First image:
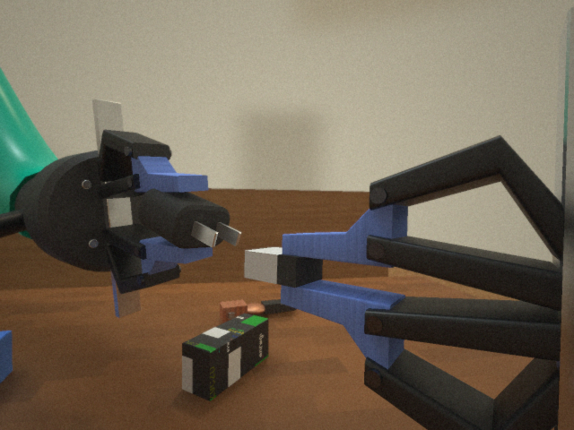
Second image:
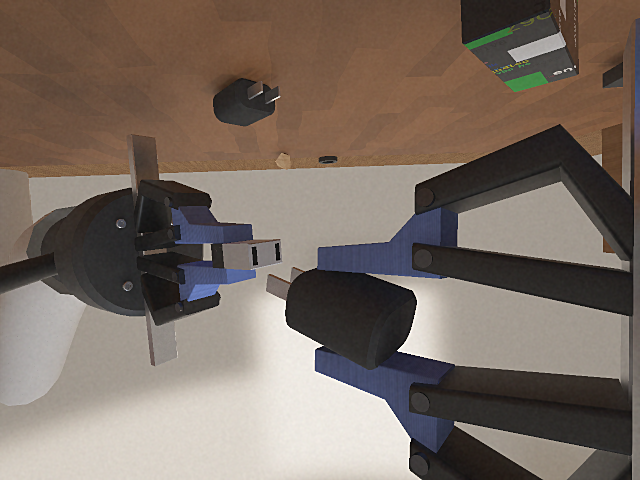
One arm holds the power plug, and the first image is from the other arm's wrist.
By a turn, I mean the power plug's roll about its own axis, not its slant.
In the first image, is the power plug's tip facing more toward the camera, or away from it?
toward
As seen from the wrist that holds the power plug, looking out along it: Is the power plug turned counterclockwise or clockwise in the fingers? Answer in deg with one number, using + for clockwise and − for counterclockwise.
-9.4
